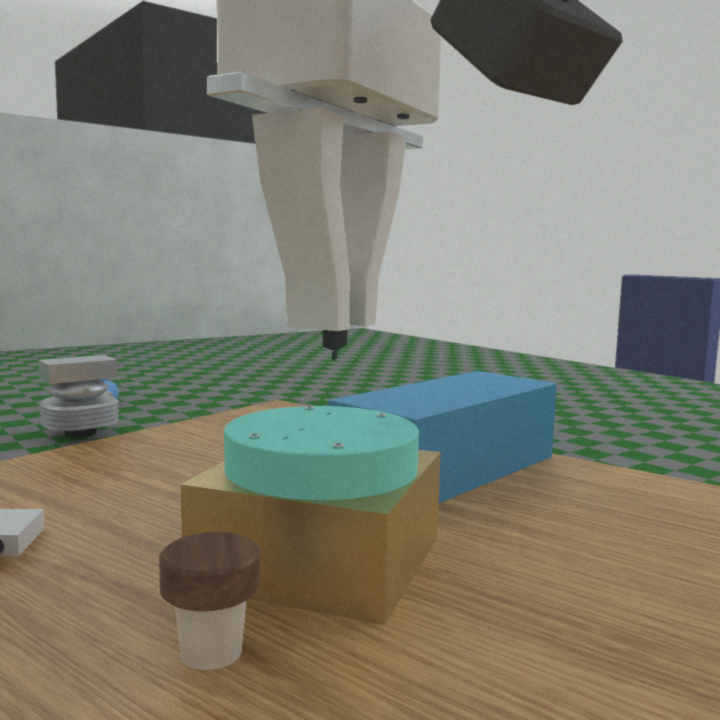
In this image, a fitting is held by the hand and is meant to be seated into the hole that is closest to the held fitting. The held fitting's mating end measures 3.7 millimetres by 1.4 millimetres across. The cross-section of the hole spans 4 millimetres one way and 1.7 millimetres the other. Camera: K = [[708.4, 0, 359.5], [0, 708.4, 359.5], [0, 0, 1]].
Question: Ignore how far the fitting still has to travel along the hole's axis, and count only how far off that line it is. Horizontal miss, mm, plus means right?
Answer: 2.4 mm
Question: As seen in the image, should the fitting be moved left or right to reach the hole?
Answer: Left
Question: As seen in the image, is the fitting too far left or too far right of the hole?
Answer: Too far right
